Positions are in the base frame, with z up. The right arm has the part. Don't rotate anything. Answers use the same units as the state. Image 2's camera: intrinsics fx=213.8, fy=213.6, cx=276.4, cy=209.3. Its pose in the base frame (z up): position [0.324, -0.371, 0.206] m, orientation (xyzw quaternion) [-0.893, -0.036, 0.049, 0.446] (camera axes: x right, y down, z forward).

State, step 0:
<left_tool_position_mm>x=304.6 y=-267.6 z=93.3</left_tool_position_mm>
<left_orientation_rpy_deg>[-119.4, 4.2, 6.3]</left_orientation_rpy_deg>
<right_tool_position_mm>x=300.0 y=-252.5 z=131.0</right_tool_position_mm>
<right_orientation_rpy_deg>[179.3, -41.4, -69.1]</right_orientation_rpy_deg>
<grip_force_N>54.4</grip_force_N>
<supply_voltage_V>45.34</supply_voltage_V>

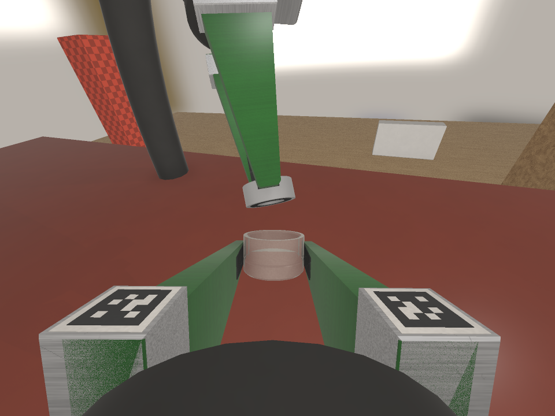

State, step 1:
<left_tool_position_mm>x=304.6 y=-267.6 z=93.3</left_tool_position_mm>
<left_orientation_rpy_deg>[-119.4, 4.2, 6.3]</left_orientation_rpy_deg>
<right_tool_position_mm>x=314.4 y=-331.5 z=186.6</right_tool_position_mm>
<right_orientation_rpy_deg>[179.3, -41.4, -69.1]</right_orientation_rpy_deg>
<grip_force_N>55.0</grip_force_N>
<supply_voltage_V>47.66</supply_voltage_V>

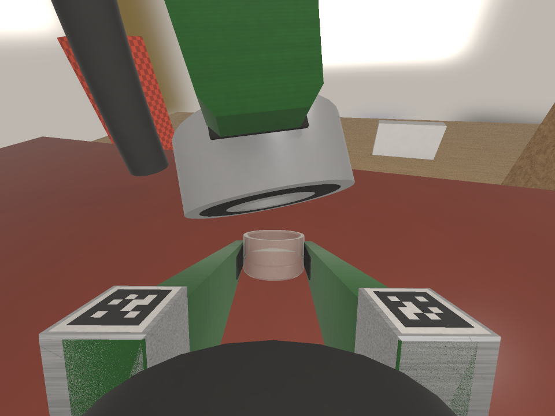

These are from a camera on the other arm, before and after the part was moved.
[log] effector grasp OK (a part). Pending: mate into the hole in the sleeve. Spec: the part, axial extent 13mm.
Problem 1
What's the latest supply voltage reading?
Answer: 47.66 V
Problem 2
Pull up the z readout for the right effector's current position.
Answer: 186.6
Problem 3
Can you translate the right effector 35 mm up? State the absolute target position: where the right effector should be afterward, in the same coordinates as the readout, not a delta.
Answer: x=314.4 y=-331.5 z=221.6
